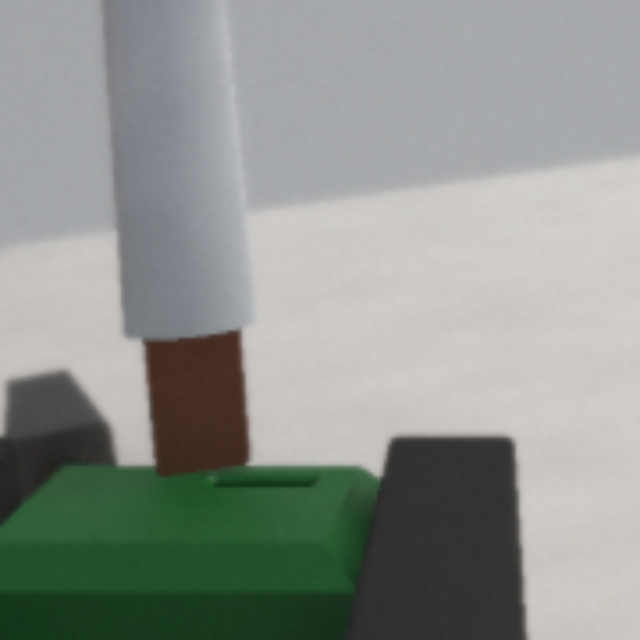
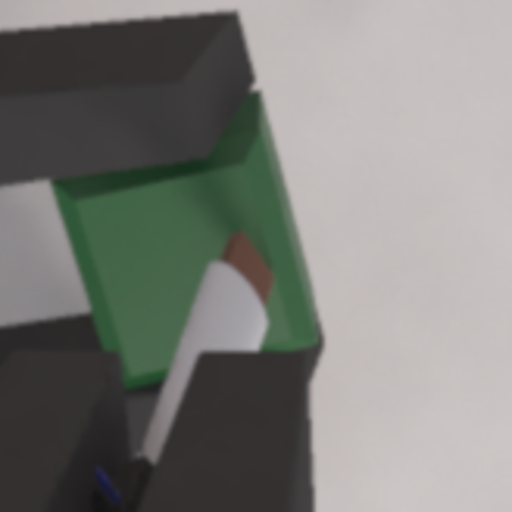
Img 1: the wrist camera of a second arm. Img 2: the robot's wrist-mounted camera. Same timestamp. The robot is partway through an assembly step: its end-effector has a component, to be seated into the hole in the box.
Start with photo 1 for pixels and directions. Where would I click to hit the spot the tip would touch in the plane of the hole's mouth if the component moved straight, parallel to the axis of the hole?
[203, 472]
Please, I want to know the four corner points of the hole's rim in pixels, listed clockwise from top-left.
[211, 476], [316, 476], [311, 485], [204, 485]
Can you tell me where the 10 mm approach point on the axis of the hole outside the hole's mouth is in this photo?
[256, 332]
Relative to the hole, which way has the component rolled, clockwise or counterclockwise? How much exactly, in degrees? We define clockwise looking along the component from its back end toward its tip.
19 degrees counterclockwise
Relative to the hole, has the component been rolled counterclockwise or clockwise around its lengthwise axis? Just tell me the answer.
Counterclockwise
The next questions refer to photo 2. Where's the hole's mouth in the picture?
[242, 296]
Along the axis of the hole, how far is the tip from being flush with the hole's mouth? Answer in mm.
0 mm
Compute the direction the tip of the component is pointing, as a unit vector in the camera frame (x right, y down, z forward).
[-0.01, -0.38, 0.92]
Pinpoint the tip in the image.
[251, 256]
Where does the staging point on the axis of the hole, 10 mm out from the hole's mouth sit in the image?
[241, 338]
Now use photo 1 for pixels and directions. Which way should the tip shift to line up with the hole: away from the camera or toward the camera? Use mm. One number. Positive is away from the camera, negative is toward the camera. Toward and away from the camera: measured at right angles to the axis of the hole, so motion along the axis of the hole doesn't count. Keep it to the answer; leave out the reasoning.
-3
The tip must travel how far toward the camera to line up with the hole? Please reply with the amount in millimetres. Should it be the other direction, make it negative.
3
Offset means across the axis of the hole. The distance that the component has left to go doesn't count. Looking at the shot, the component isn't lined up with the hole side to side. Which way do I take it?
Right
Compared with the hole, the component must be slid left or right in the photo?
Right
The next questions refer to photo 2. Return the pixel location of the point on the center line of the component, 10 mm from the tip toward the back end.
[236, 299]
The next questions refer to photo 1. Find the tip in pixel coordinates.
[203, 466]
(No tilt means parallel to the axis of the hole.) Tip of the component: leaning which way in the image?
Right
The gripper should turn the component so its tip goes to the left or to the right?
So the tip goes to the left.
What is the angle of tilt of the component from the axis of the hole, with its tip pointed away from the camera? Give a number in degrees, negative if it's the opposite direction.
8
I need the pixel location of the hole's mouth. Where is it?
[260, 480]
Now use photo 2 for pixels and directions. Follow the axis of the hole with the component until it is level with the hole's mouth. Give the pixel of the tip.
[251, 255]
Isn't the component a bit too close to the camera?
Yes
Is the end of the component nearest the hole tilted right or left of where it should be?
right
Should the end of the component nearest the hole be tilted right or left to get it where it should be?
left
